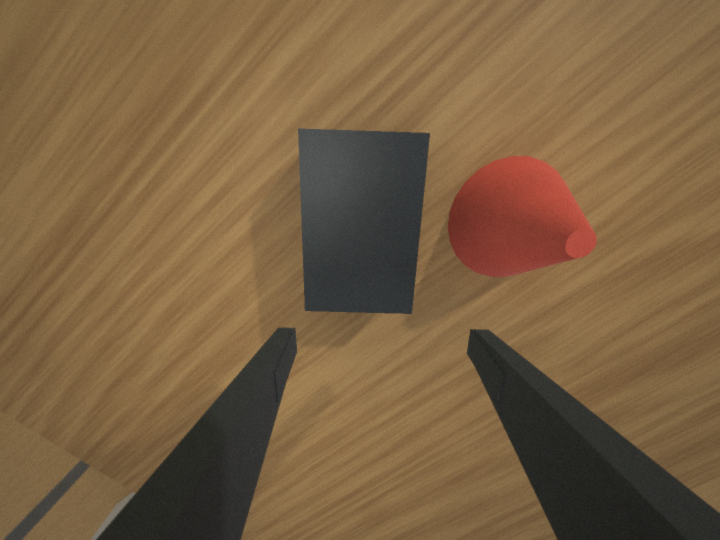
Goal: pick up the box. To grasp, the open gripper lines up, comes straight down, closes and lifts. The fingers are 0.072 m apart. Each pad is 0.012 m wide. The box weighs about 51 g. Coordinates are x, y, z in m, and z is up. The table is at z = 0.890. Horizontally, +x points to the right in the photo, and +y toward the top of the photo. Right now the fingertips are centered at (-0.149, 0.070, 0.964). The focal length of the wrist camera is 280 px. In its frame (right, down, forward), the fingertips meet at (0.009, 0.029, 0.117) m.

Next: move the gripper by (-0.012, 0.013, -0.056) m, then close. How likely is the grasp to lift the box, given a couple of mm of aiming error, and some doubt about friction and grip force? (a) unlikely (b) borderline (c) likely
c

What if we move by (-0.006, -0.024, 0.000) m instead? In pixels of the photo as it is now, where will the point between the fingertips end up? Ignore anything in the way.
(368, 387)

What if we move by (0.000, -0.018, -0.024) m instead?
(378, 344)

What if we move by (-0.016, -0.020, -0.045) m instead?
(349, 326)

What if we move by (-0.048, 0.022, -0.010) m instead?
(269, 282)
